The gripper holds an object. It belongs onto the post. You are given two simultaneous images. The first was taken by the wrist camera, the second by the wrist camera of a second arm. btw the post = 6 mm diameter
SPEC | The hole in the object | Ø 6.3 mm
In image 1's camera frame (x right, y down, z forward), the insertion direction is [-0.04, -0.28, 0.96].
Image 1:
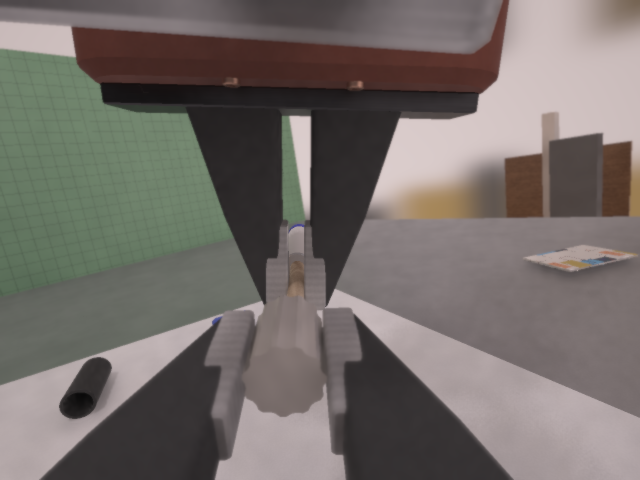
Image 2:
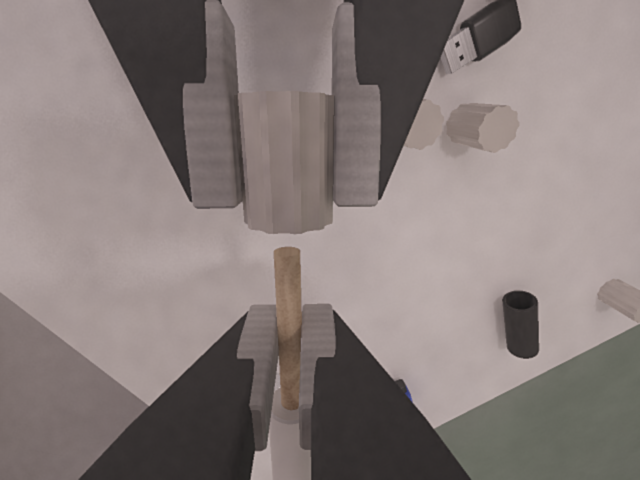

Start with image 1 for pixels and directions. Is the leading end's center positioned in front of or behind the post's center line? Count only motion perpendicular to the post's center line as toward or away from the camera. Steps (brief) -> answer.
Image 1: leading end at (289,323), post at (294,318)
Image 2: leading end at (289,220), post at (286,251)
Let g be the gap along the axis, d the offset away from image 1's camera, and s the offset to the right in image 1
s ≈ -1.1 mm
In image 1 it looks 1.5 mm out along the axis: 0.5 g + 0.86 d + 0.01 s = 1.5
In image 2 it looks 6.3 mm out along the axis: 0.93 g + 0.36 d + 0.06 s = 6.3
Solving: g = 8.0 mm, d = -2.9 mm
Final answer: In front
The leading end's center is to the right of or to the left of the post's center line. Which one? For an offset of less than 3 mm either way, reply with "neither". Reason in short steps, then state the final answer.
Leading end at (289,323), post at (294,318)
Gap along the axis ≈ 7.9 mm
Pushed straight on, it lands at (291,309)
Its miss has a component of 3.7 px to the left
Scale that way ≈ 3.26 px/mm
Offset = 3.7 / 3.26 = 1.1 mm
Final answer: neither
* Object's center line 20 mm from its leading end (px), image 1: (285,371)
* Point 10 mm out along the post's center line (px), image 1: (292,336)
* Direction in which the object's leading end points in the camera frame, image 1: [-0.04, -0.28, 0.96]
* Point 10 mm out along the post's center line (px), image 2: (285,207)
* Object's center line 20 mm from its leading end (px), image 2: (285,116)
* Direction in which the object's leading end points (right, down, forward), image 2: [0.00, 0.94, 0.33]
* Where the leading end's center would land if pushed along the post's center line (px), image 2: (290,256)
